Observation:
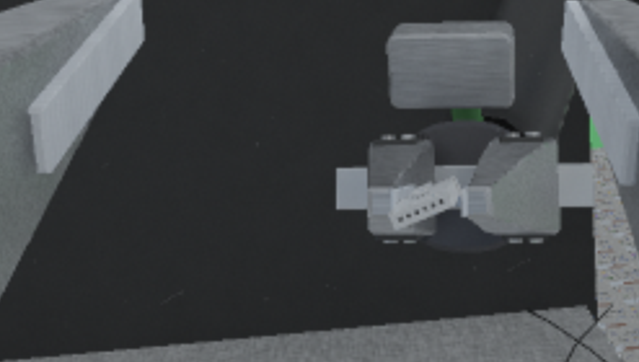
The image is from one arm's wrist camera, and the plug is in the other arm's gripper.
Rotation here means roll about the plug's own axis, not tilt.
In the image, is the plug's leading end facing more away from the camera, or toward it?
toward

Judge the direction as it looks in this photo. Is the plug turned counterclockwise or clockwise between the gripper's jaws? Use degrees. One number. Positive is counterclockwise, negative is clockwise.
22
